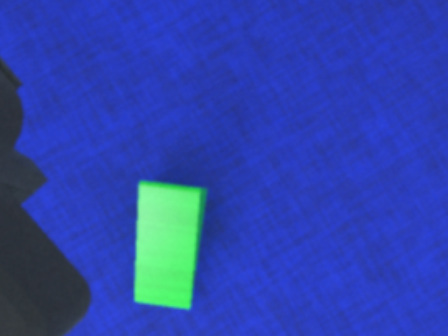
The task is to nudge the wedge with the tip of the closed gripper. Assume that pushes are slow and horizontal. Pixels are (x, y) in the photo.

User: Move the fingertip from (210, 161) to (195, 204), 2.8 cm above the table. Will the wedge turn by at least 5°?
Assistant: Yes
